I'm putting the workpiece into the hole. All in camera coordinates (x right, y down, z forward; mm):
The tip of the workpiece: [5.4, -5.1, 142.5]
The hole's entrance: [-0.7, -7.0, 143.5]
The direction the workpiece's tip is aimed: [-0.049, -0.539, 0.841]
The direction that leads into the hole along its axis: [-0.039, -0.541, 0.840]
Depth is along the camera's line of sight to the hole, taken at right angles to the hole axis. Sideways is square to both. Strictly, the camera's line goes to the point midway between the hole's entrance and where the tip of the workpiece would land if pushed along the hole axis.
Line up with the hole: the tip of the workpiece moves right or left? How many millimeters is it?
left, 5.9 mm

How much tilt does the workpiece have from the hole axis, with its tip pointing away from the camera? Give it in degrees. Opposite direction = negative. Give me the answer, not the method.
0

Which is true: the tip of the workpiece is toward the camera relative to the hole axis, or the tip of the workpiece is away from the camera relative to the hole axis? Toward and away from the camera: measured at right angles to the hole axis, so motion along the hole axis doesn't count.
away

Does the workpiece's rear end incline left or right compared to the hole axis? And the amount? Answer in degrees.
right, 1 degree
